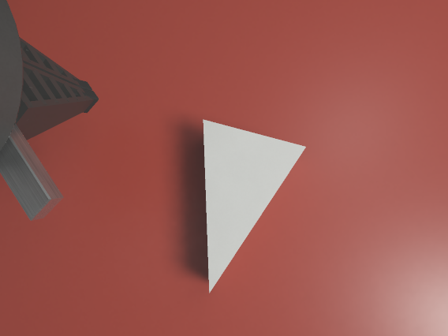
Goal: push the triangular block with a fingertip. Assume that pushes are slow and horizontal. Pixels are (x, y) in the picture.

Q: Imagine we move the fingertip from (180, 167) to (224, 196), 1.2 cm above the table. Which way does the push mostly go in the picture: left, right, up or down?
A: right

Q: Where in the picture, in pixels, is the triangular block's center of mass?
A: (240, 187)

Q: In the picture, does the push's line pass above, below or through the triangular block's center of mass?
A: Below it

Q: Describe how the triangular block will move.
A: It slides, and turns counterclockwise by about 20° (seen from above).
